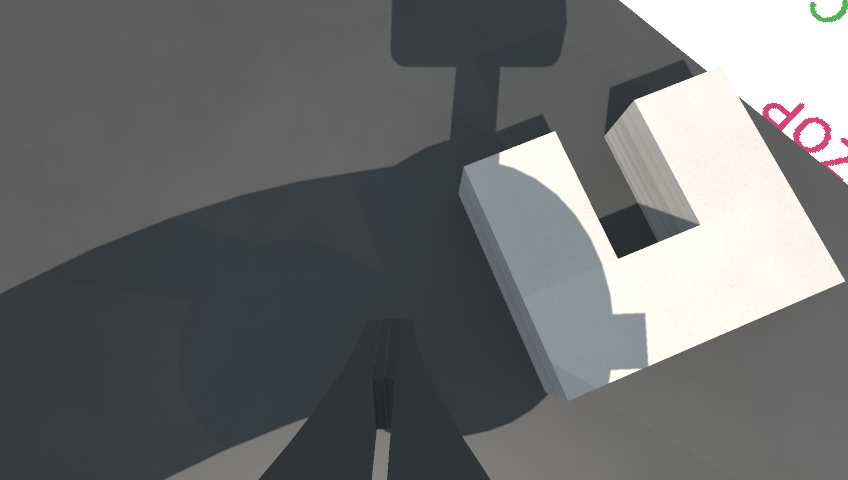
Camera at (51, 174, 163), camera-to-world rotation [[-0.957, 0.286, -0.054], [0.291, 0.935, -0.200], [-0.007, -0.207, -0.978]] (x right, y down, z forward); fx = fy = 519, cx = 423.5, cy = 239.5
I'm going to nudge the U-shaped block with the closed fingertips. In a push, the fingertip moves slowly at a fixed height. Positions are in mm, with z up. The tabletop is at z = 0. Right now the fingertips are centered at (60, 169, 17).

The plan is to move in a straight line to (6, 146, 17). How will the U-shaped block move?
It slides, and turns clockwise by about 20° (seen from above).

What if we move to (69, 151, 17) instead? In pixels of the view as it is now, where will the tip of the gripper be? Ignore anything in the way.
(343, 287)
